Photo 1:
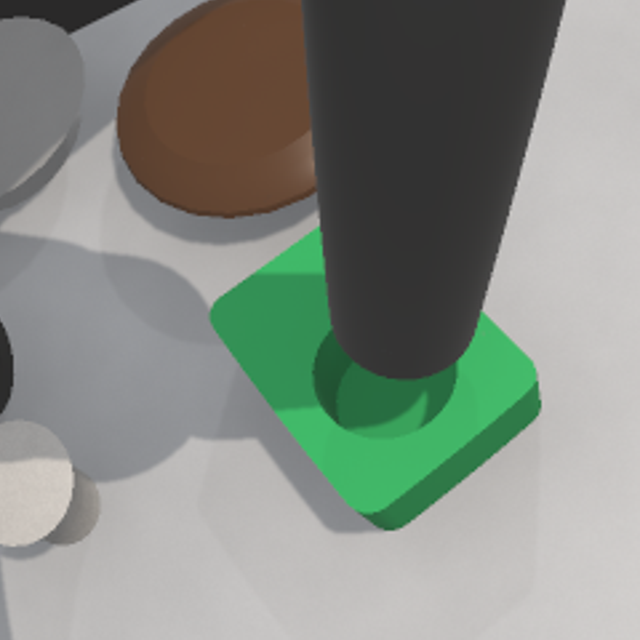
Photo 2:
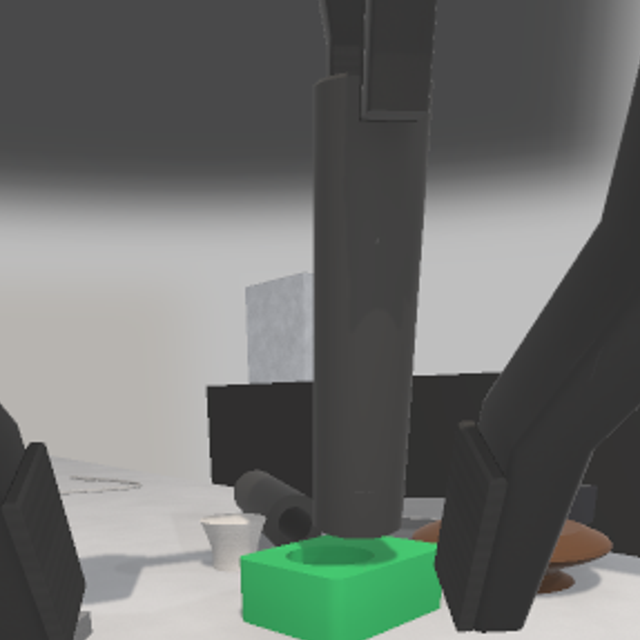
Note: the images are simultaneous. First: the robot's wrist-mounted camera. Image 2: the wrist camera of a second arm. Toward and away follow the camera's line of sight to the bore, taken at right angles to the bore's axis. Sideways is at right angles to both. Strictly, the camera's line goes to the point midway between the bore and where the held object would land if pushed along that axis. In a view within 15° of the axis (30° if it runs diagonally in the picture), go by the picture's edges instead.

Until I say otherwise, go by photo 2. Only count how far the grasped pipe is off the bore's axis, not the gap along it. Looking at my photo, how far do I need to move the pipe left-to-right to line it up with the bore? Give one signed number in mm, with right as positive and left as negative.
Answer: -10 mm

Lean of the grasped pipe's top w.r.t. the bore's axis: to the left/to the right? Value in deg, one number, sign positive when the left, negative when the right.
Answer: -1

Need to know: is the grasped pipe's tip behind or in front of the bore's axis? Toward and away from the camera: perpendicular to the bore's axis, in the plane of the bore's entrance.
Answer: In front

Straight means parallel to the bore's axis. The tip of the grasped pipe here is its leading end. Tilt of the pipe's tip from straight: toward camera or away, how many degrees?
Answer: Away, 12°
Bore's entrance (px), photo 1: (384, 370)
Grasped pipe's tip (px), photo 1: (404, 310)
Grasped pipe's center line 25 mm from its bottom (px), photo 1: (408, 264)
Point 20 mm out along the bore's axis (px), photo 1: (365, 339)
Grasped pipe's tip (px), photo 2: (357, 521)
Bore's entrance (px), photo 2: (329, 555)
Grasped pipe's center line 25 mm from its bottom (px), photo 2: (359, 454)
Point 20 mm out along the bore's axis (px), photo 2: (329, 502)
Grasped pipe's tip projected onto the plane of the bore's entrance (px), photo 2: (356, 558)
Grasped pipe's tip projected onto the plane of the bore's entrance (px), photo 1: (414, 333)

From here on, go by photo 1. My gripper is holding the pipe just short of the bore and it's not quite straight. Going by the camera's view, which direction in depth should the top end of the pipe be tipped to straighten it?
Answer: Away from the camera

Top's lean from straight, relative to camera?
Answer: 6° toward the camera.

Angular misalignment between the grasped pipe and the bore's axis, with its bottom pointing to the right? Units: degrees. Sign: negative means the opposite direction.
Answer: -10

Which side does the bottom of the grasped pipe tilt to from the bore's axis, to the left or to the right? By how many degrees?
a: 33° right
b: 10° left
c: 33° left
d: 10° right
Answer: b
